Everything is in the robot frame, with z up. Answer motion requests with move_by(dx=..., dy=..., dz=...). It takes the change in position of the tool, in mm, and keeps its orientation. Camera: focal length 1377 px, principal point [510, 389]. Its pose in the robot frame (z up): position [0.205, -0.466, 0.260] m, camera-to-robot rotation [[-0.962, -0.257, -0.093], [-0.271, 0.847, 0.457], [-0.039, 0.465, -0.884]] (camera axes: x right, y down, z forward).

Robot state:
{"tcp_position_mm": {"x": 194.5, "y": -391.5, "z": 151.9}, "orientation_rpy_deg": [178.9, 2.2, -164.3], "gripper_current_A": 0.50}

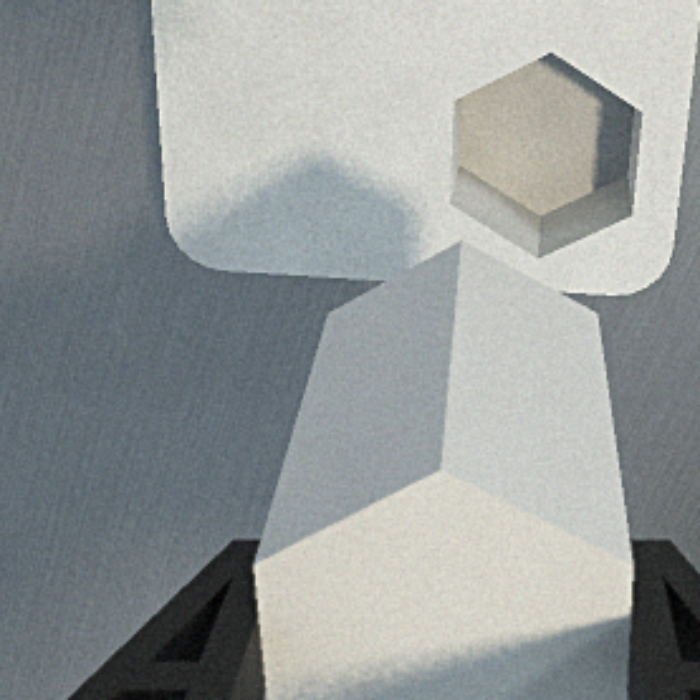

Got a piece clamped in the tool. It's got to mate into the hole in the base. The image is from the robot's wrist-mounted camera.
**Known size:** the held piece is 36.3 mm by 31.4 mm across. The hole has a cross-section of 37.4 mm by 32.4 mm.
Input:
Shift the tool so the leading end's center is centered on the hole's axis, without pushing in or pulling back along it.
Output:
move_by(dx=-7.9, dy=-2.0, dz=0.0)

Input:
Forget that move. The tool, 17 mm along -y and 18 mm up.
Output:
move_by(dx=0.0, dy=-17.0, dz=18.0)
